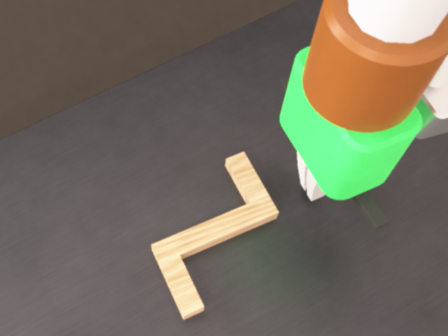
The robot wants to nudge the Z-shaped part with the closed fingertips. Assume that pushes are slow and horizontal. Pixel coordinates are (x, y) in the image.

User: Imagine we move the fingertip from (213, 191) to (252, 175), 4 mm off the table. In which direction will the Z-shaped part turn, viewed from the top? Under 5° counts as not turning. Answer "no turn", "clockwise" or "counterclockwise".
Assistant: clockwise
